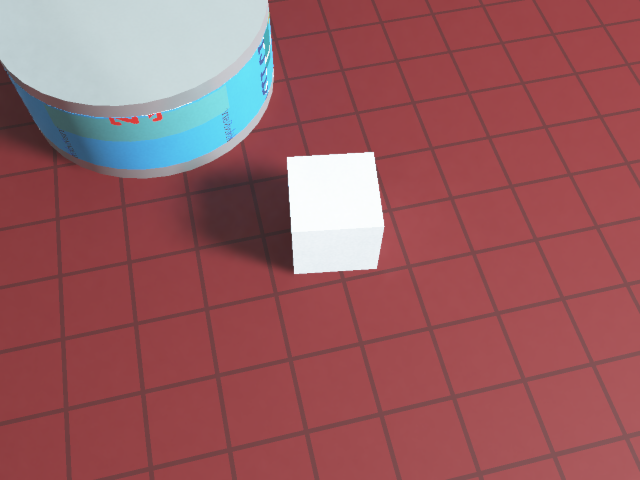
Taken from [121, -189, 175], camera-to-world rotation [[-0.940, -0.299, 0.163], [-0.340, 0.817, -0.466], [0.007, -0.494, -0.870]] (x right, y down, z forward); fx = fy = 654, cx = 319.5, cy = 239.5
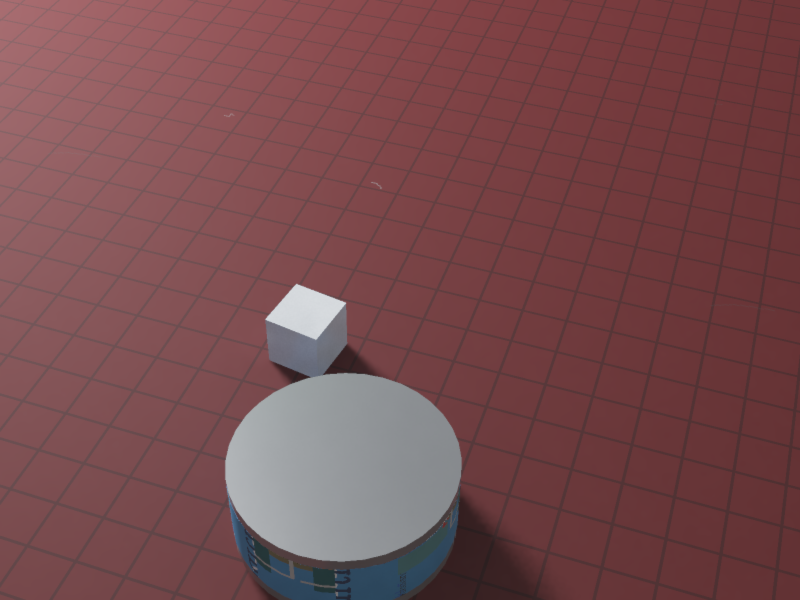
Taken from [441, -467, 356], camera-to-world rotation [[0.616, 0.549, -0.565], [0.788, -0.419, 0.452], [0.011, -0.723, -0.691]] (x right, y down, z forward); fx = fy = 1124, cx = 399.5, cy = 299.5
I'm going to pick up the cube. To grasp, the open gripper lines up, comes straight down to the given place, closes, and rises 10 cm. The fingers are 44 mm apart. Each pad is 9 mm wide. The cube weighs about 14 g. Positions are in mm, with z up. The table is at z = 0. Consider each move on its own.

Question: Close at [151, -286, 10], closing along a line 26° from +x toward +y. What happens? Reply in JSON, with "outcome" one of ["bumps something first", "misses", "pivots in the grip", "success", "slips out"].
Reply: {"outcome": "success"}

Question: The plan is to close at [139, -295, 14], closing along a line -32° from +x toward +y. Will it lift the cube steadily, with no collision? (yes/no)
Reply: no

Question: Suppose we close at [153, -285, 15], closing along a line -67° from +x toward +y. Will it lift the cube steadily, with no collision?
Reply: Yes.

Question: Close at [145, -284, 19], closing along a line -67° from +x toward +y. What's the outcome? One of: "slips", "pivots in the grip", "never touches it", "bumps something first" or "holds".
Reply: holds

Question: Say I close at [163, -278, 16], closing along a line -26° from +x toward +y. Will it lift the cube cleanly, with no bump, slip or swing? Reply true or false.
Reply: false

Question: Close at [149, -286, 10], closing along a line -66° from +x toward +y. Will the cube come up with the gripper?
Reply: Yes.
